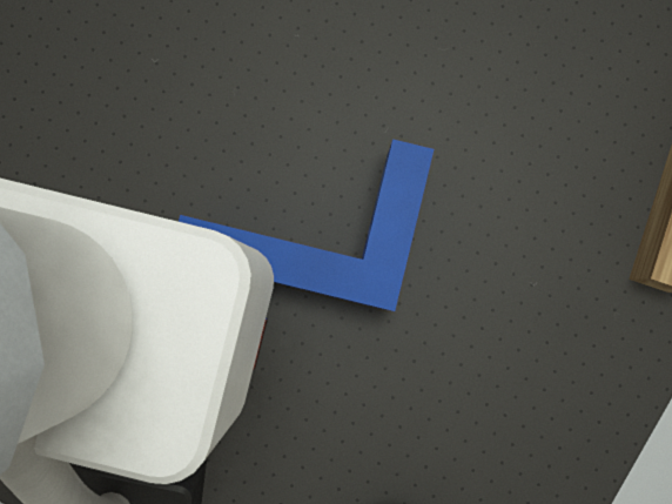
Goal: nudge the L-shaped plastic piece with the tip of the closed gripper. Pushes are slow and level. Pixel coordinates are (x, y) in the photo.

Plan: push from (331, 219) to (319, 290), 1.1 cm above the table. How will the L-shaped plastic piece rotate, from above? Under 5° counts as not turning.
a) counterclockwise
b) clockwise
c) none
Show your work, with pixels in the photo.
In the photo, it goes mostly down.
The center of mass is at (327, 244).
The push's line passes through the center of mass.
Pushing down, through the center of mass, slides it with almost no turn.
Answer: c
